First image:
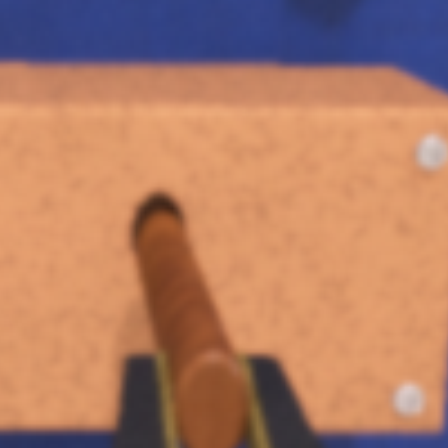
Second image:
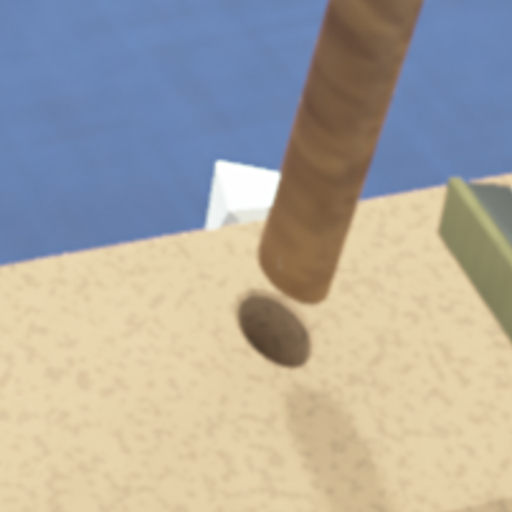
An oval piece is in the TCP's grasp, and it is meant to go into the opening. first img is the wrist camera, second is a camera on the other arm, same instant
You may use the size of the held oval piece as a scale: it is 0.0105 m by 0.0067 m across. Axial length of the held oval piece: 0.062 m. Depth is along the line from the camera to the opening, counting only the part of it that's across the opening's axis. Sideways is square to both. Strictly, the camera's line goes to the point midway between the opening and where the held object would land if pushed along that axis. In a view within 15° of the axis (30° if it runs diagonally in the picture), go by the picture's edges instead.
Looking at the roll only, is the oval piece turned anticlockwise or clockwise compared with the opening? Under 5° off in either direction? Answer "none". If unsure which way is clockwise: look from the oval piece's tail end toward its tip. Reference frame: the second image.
none
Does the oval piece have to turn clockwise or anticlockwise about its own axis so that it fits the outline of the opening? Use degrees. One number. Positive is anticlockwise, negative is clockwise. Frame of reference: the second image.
0.0
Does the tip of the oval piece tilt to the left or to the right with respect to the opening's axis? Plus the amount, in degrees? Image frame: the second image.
0.4° right
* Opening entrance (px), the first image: [158, 235]
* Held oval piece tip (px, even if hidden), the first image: [161, 251]
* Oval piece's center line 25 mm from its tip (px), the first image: [177, 301]
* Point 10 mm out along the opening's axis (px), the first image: [163, 253]
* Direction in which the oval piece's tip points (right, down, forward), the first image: [0.00, -0.31, 0.95]
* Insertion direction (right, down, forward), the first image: [0.00, -0.32, 0.95]
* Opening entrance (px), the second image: [275, 328]
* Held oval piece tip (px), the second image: [291, 274]
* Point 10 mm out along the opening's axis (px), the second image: [295, 264]
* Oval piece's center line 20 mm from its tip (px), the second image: [334, 132]
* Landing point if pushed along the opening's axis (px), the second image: [274, 328]
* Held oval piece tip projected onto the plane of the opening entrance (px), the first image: [157, 236]
